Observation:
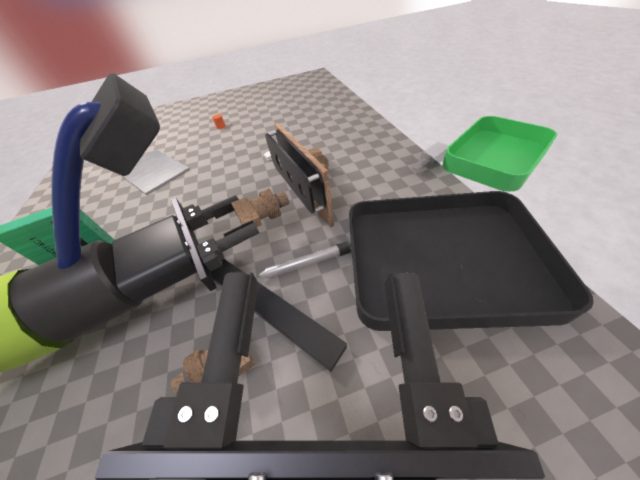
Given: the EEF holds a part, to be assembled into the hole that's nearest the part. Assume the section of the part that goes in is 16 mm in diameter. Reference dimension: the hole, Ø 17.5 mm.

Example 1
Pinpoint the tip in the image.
(286, 197)
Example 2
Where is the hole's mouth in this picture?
(302, 191)
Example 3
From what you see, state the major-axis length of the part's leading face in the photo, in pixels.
14 px
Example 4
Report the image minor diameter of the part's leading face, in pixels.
3 px
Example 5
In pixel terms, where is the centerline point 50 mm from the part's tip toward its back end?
(243, 215)
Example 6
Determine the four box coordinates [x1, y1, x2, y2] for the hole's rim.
[298, 184, 305, 198]
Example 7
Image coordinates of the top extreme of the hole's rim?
(298, 184)
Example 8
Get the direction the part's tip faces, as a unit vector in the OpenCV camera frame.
[0.86, -0.42, 0.29]
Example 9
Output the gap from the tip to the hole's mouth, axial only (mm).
18.7 mm
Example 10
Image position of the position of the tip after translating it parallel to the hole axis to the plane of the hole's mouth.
(301, 191)
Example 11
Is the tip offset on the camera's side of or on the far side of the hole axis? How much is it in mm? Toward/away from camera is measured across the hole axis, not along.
Hard to tell from this view: somewhere between 1.0 mm to the camera's side and 18.0 mm to the far side. A closer look or another angle would help.
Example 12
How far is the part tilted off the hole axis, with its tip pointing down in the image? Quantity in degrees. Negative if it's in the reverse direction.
1
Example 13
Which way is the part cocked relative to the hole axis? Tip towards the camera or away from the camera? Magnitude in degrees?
Away, 3 degrees
